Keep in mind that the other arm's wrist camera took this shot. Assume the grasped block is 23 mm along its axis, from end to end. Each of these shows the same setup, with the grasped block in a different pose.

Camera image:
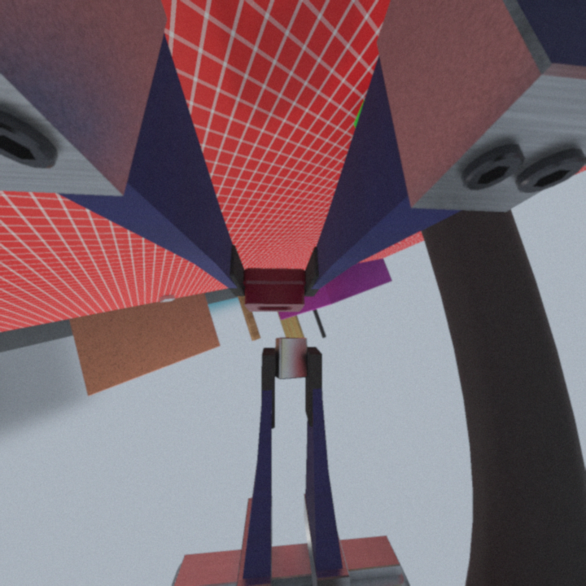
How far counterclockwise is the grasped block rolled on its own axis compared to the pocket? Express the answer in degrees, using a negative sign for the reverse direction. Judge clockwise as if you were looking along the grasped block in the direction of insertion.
-19
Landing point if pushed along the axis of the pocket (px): [290, 305]

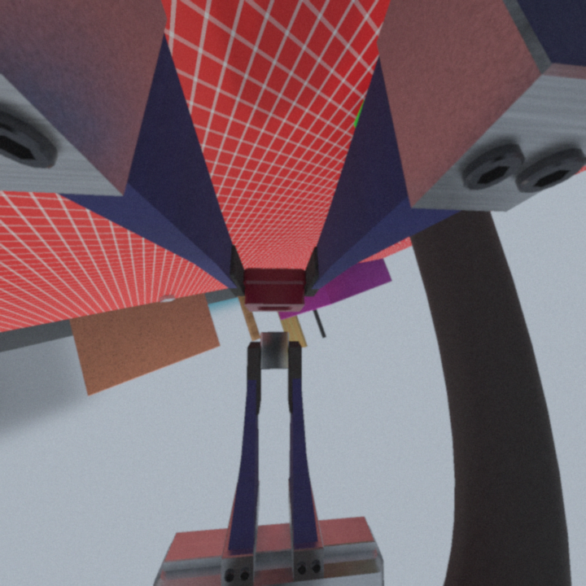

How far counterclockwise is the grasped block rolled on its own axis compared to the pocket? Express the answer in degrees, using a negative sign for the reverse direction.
0
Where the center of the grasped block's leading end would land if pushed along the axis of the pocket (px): [274, 308]

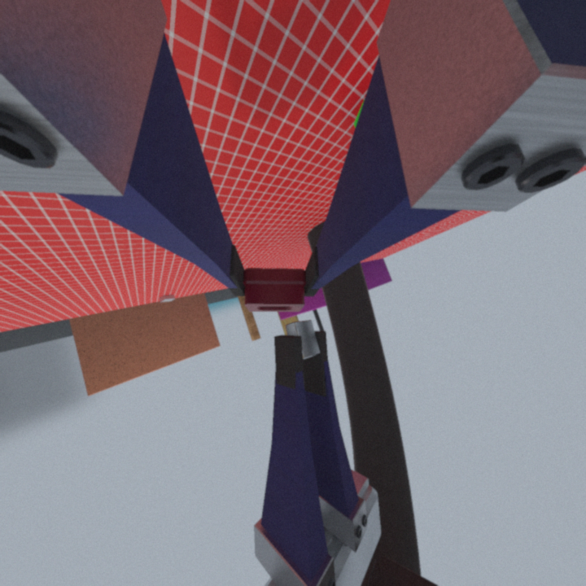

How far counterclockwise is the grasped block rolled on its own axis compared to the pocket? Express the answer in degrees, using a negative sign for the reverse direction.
-41
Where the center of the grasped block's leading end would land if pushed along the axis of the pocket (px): [298, 307]

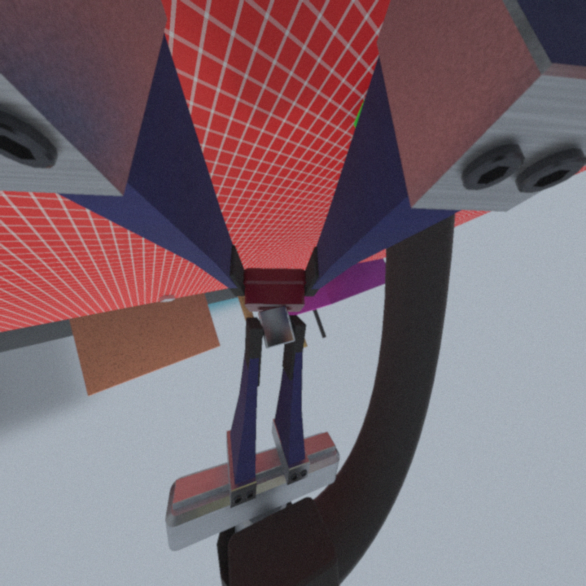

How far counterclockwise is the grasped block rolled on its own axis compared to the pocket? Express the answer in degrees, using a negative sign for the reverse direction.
-1
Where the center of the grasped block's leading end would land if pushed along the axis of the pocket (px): [272, 306]

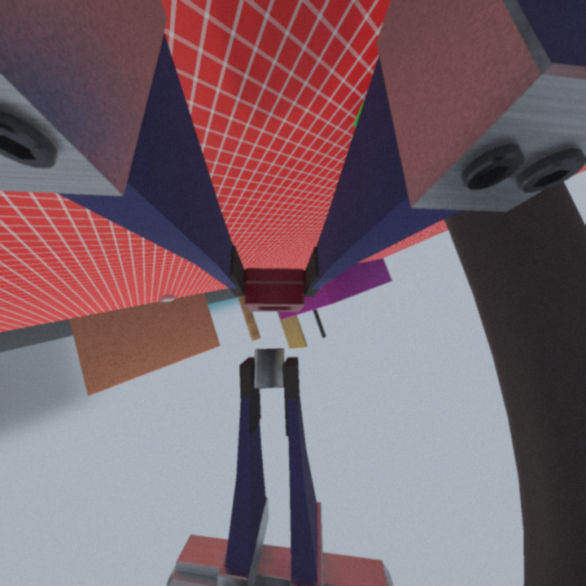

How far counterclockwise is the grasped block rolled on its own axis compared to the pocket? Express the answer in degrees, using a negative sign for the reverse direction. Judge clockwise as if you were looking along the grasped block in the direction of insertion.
-1
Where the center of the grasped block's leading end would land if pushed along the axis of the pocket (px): [270, 307]

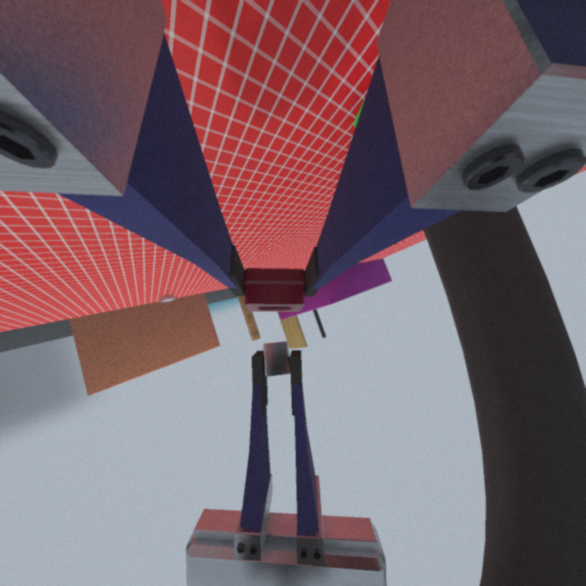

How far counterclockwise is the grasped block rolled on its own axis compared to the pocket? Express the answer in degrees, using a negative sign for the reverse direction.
1
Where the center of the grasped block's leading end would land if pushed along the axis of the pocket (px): [275, 312]

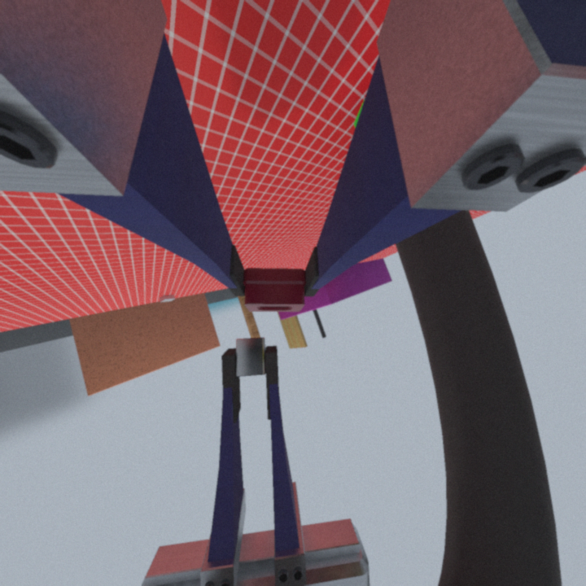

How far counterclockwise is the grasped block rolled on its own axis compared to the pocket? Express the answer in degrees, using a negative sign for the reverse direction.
1
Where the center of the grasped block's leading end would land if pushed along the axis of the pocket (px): [252, 308]

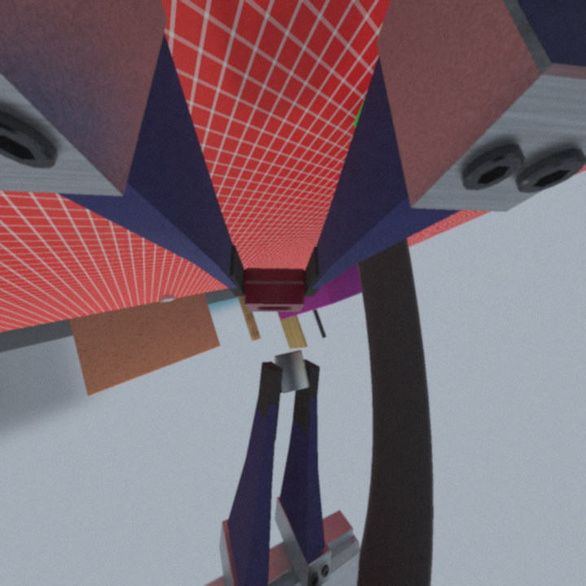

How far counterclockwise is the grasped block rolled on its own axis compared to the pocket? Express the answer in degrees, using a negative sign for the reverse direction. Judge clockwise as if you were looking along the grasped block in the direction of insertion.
1
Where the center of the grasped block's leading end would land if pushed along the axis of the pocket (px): [287, 309]
